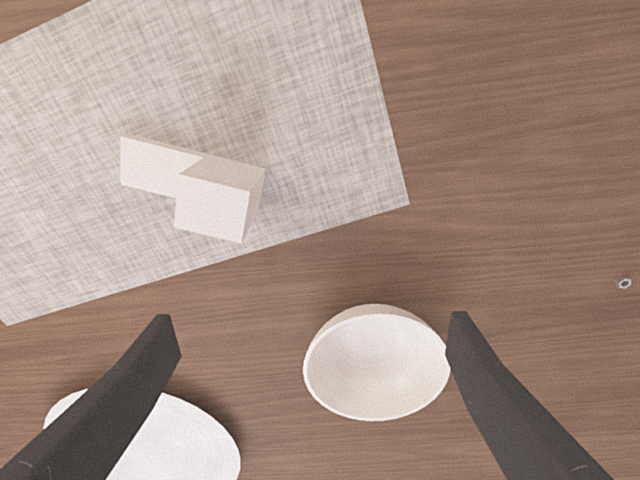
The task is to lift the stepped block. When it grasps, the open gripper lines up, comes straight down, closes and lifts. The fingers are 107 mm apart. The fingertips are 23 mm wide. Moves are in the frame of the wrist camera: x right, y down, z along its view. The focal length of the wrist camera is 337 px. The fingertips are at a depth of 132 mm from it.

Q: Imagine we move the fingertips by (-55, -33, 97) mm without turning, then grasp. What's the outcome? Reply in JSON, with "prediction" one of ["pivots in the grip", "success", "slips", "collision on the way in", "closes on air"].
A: {"prediction": "closes on air"}

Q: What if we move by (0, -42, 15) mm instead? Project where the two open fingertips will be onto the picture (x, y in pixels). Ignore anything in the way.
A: (190, 233) and (434, 228)

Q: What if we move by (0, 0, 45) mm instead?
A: (212, 312) and (414, 310)

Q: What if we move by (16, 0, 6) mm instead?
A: (220, 332) and (481, 330)

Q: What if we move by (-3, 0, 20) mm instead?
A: (189, 323) and (424, 321)
